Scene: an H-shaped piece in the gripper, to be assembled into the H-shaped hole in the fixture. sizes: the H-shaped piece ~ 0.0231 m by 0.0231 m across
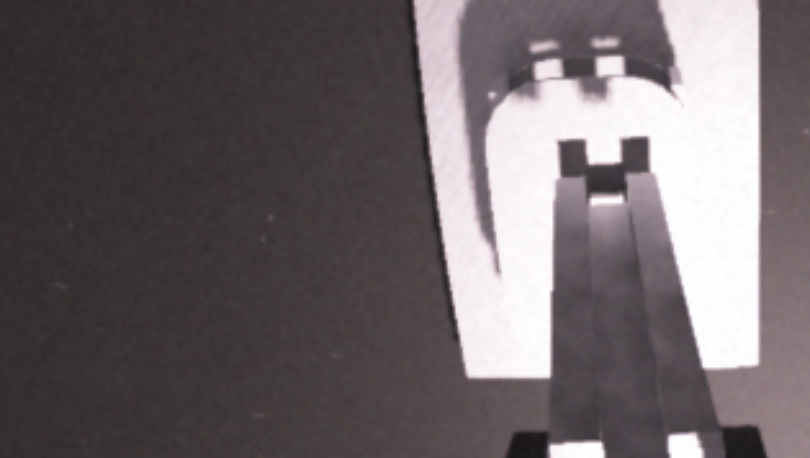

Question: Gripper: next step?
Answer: Tilt the H-shaped piece's rear end 3° to the left, pivoting on its tip. Shift the H-shaped piece 0.9 mm to the left and 2.2 mm away from the viewer. Then guide it straight in.
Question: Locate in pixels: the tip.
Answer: (608, 220)
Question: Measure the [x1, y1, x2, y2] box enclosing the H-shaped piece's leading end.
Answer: [555, 173, 660, 266]
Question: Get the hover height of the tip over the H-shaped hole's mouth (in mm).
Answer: 27.3
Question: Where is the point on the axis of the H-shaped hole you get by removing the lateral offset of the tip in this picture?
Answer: (604, 229)
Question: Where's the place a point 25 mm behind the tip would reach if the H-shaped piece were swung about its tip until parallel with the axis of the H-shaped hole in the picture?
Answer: (608, 276)
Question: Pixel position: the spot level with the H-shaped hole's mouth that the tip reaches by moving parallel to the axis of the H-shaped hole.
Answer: (609, 172)
